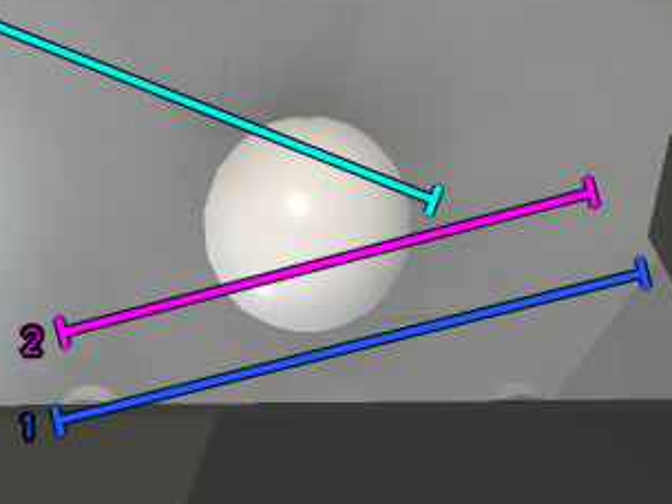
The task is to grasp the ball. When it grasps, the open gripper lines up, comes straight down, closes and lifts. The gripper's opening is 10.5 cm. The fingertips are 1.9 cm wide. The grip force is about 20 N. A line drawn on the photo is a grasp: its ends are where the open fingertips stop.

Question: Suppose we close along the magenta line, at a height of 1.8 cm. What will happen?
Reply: It's held firmly, and lifts cleanly.
